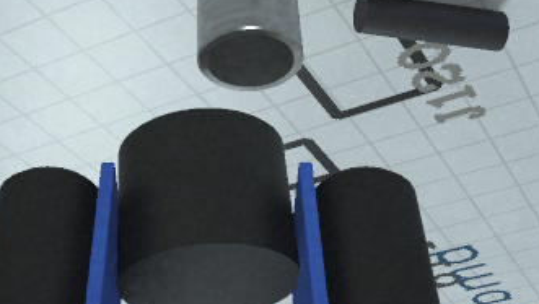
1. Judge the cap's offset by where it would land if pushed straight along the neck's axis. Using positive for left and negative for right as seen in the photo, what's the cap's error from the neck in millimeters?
+6.0 mm
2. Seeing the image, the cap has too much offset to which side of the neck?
The left
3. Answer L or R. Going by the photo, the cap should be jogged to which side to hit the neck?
R
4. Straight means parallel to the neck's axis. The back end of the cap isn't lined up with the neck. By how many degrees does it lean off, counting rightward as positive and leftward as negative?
+3°
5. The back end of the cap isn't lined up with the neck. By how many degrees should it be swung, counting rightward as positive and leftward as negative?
-3°
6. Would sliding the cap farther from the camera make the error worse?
Yes
